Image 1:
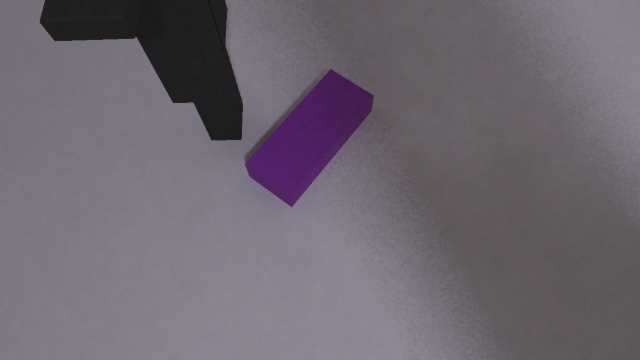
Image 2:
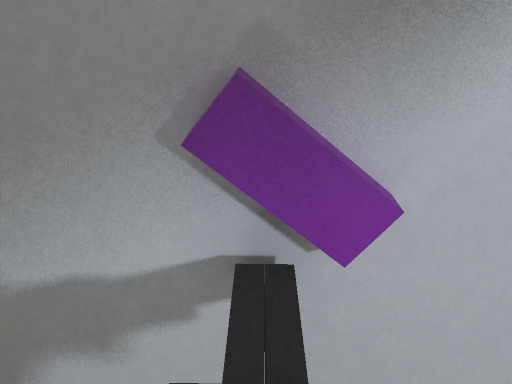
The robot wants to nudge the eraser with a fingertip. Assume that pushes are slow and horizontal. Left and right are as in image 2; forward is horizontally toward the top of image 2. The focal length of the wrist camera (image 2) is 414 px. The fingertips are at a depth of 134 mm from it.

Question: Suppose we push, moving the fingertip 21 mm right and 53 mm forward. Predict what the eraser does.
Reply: It slides, and turns counterclockwise by about 45° (seen from above).
